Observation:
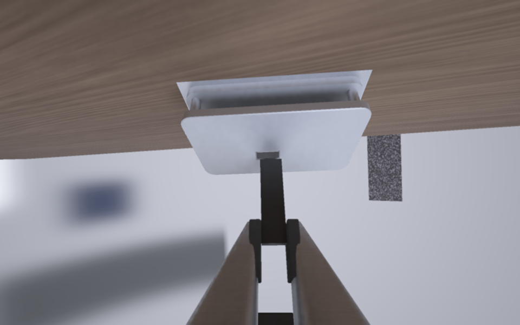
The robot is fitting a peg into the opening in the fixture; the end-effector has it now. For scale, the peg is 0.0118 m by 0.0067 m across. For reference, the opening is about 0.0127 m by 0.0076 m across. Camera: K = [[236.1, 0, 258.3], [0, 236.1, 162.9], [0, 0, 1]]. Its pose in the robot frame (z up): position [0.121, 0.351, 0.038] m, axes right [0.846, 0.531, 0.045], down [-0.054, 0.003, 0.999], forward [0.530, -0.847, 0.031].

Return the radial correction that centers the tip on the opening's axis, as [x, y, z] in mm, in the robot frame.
[-1.9, 0.1, -0.8]
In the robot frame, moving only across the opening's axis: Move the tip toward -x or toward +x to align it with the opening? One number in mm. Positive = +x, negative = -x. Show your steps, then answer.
Move to the right ≈ -1.5 mm, along [0.82, 0.57, 0.01]
Move away from the viewer ≈ -1.4 mm, along [0.47, -0.69, 0.55]
x: -1.5 × 0.82 + -1.4 × 0.47 = -1.9 mm
Answer: -1.9
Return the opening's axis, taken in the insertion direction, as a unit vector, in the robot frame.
[0.32, -0.45, -0.84]
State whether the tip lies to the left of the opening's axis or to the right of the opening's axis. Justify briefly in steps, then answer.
Tip at [270, 161], opening at [267, 155]
Gap along the axis ≈ 3.4 mm
Pushed straight in, it lands at [270, 156]
Its miss has a component of 2.7 px to the right
Scale that way ≈ 1.77 px/mm
Offset = 2.7 / 1.77 = 1.5 mm
Answer: Right
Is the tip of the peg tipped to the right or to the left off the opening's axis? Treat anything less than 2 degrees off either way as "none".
none
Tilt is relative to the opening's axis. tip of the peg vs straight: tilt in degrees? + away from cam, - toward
-3°
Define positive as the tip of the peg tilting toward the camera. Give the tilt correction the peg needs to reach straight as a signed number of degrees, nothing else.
-3
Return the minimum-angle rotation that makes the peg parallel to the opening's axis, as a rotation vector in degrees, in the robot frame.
[-3, -2, 0]
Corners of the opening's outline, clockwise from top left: [255, 152], [279, 151], [279, 158], [257, 159]
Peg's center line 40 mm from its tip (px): [273, 235]
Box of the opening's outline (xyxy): [255, 151, 279, 159]
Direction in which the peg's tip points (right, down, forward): [-0.01, -0.88, 0.47]
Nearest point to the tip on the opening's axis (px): [267, 160]
